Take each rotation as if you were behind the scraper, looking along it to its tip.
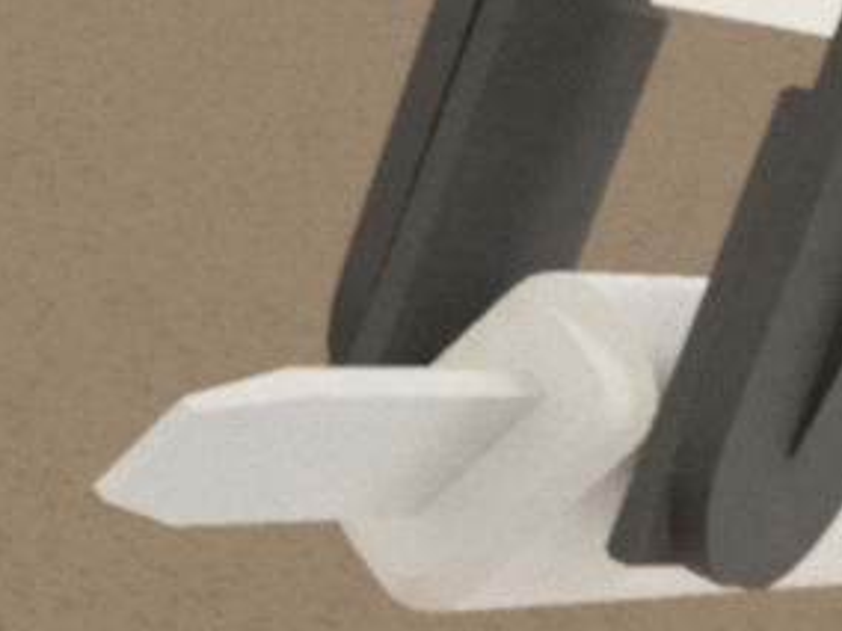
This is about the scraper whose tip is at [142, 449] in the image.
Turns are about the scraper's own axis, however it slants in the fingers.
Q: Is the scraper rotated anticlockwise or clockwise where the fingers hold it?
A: Anticlockwise
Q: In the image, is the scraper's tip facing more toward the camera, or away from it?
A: Toward
